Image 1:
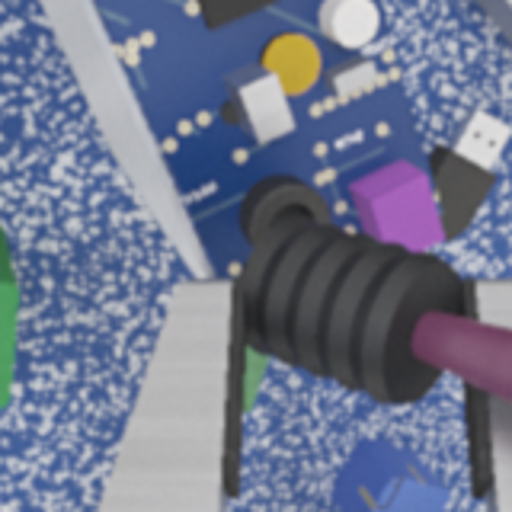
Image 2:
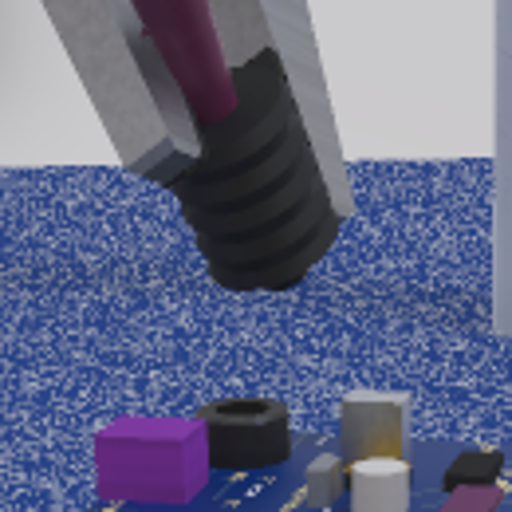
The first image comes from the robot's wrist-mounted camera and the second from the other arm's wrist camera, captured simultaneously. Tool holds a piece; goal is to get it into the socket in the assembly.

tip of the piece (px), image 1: (255, 276)
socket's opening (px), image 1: (292, 227)
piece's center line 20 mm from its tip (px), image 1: (397, 324)
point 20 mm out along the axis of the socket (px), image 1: (350, 283)
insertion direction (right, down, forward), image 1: [-0.36, -0.37, 0.85]
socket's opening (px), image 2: (242, 408)
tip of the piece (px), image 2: (286, 275)
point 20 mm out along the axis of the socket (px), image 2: (236, 237)
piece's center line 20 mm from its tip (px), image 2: (227, 135)
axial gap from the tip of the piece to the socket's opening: 14.0 mm
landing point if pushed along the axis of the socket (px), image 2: (288, 390)
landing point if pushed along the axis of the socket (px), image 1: (223, 236)
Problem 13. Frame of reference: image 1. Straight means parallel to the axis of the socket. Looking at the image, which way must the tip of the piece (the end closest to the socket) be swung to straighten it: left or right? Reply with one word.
right
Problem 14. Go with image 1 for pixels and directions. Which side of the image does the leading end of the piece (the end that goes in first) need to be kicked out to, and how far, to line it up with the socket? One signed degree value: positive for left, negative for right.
-30°
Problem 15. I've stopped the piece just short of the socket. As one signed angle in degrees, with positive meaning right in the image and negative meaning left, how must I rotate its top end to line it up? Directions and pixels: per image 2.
18°
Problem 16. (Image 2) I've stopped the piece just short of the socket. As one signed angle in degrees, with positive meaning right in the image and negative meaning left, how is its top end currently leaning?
-18°
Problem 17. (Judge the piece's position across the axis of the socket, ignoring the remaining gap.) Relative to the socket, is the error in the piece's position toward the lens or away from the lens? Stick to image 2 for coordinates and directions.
Away from the lens
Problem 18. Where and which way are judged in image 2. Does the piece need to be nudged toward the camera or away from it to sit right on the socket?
Toward it
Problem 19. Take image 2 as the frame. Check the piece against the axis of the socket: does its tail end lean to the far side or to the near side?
near side
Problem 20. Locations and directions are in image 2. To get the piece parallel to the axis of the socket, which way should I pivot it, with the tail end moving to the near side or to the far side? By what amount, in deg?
far side, 24 degrees
